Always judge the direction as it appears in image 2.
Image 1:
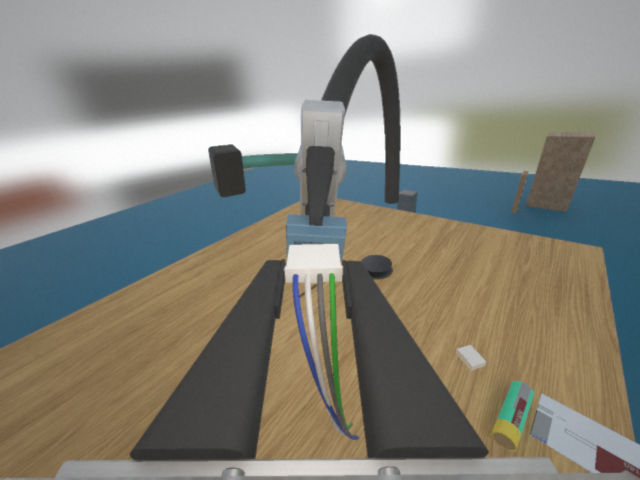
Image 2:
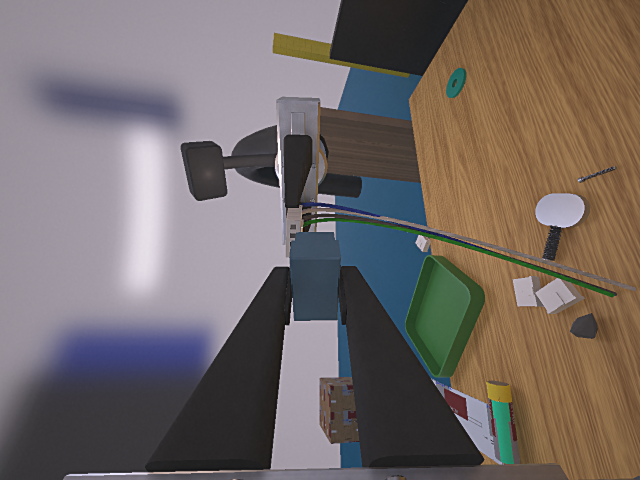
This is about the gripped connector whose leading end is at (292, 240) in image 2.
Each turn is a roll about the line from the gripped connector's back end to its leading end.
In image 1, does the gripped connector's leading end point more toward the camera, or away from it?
Away
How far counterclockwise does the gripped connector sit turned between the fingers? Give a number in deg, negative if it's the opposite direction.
-2
